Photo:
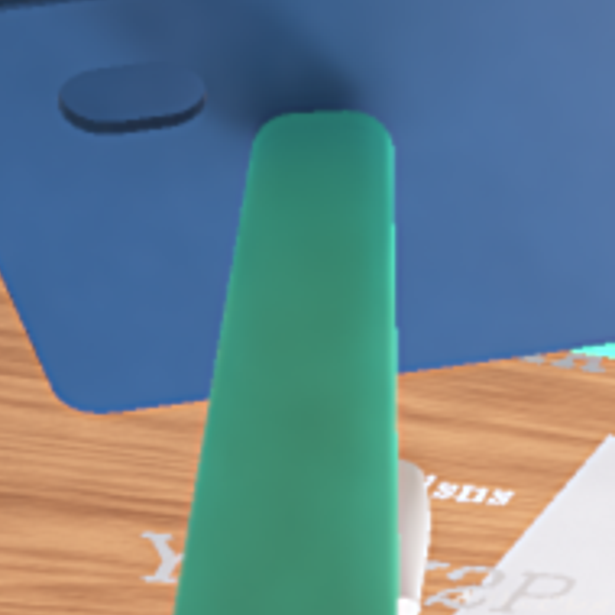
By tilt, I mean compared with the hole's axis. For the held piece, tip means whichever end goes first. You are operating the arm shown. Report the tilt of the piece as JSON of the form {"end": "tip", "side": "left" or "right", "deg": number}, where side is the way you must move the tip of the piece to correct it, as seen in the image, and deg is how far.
{"end": "tip", "side": "left", "deg": 6}
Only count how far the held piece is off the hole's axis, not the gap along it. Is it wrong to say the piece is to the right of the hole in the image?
No
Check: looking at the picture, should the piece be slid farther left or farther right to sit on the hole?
Farther left
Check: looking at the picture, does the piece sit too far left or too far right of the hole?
Too far right
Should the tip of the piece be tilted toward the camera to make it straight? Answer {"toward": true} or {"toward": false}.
{"toward": true}
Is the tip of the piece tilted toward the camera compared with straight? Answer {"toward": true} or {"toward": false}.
{"toward": false}
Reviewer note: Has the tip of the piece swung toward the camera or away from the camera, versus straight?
The tip has swung 20° away from the camera.
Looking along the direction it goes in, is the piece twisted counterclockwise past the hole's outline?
No.
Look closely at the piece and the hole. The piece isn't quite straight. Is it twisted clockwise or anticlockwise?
clockwise
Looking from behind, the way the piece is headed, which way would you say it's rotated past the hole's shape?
Clockwise.
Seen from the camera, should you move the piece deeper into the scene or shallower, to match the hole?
Shallower
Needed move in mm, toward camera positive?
5.9 mm
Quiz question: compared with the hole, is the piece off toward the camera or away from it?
Away from it
